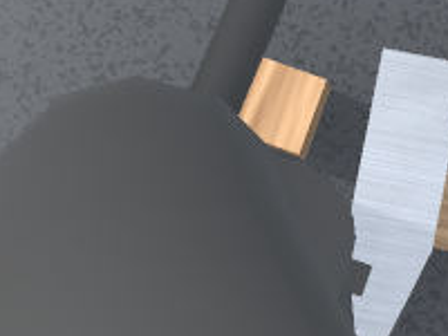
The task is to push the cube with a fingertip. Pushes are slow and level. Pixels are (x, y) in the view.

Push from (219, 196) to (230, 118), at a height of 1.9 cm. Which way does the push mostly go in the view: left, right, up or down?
up

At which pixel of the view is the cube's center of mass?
(279, 107)

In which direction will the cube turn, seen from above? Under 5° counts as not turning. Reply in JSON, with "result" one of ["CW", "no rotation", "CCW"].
{"result": "CW"}
